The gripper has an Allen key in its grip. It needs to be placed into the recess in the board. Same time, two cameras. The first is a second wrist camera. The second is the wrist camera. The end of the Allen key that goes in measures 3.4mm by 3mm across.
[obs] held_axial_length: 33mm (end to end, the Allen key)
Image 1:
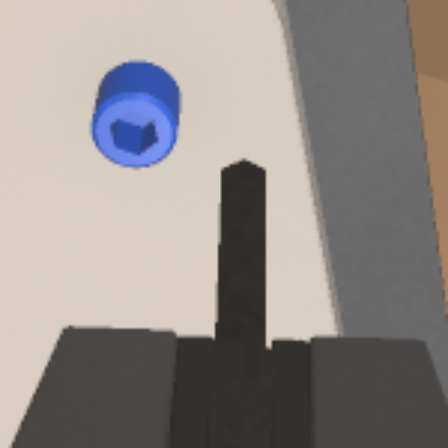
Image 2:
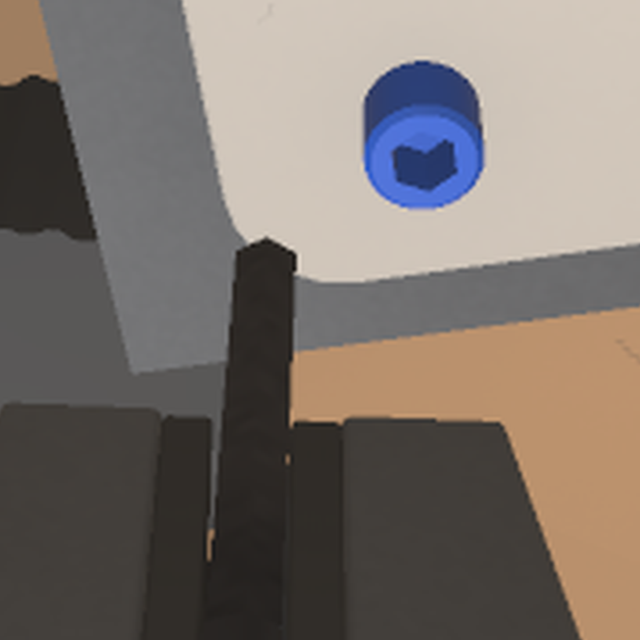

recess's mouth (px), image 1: (133, 133)
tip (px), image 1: (243, 178)
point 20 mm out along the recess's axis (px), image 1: (109, 293)
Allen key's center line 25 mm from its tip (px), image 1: (238, 434)
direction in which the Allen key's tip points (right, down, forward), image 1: [0.05, -0.63, 0.77]
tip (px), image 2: (265, 265)
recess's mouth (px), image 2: (424, 161)
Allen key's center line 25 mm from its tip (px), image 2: (247, 568)
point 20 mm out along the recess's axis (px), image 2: (440, 388)
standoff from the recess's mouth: 8.1 mm
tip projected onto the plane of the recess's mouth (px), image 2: (268, 181)
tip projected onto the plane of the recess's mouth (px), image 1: (246, 119)
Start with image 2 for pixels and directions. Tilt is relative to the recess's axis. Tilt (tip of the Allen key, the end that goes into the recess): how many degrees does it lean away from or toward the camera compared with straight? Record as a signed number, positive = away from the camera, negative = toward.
3°
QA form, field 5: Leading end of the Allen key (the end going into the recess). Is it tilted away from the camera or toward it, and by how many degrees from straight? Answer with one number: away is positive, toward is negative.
3°
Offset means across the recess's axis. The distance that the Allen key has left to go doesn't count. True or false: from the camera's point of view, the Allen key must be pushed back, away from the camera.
False
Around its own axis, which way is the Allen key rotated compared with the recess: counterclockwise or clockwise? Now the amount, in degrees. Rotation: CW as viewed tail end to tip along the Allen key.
clockwise, 12 degrees
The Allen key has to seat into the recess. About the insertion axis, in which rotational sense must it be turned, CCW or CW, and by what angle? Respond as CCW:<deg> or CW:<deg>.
CCW:12
